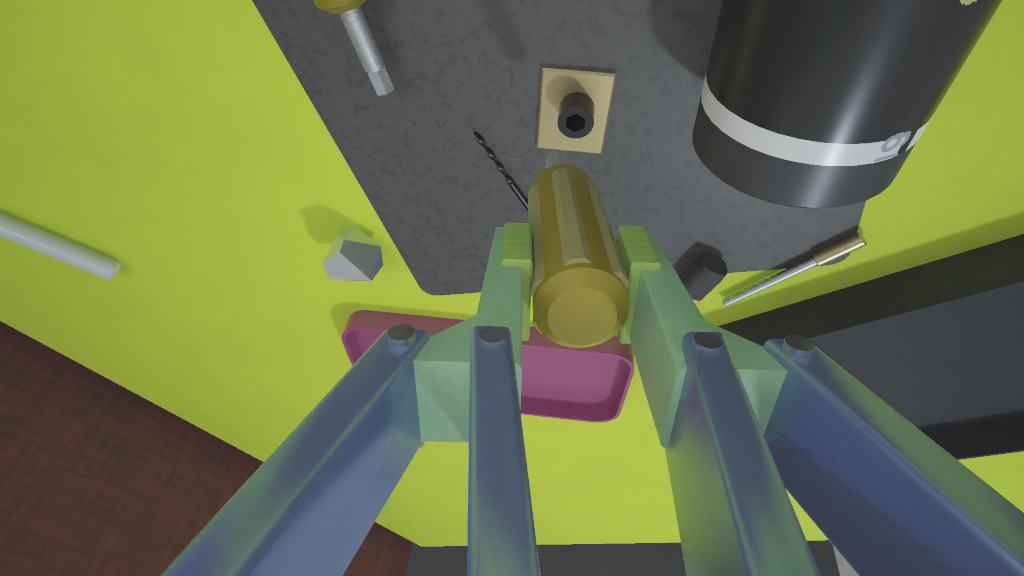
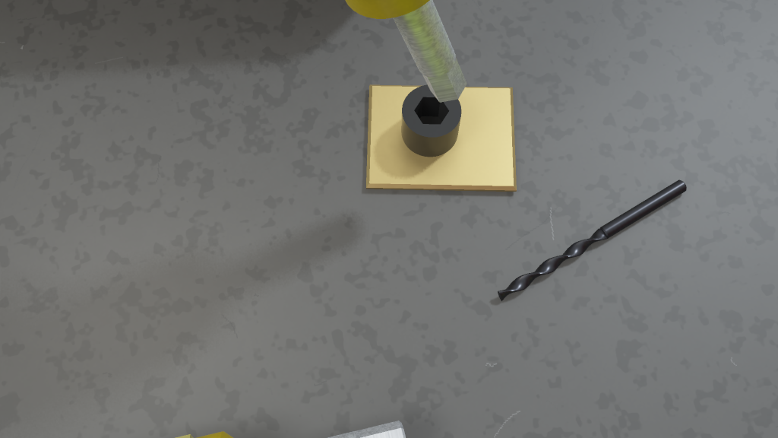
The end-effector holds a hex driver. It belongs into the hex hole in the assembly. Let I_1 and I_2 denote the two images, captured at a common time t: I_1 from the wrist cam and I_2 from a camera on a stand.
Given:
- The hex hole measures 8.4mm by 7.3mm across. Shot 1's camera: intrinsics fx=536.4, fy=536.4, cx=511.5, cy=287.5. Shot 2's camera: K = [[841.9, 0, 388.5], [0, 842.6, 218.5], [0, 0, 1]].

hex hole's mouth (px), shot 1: x=575, y=123
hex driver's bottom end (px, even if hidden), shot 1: x=556, y=159
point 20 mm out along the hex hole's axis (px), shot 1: x=573, y=153
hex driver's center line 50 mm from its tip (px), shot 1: x=564, y=212
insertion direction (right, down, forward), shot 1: [0.12, -0.76, 0.64]
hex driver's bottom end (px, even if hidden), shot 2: x=449, y=88
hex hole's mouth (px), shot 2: x=431, y=110
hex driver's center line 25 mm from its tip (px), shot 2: x=414, y=13
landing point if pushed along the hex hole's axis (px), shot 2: x=443, y=133
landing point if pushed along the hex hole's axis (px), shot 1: x=559, y=127
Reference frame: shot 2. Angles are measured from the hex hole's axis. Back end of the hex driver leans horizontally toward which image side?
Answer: Left
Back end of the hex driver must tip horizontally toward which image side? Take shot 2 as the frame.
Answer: Right
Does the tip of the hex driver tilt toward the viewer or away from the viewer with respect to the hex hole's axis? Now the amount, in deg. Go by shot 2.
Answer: toward, 3.4 degrees
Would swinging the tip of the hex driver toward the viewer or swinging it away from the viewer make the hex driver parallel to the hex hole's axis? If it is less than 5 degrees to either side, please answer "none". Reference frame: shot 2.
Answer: none
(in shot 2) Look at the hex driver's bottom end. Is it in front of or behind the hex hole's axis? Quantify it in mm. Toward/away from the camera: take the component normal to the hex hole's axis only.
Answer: in front, 5.7 mm
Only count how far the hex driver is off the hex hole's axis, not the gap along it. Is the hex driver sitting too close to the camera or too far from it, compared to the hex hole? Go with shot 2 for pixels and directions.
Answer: Too close
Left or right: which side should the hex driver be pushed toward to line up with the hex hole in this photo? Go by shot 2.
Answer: left
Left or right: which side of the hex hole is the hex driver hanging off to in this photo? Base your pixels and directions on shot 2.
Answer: right
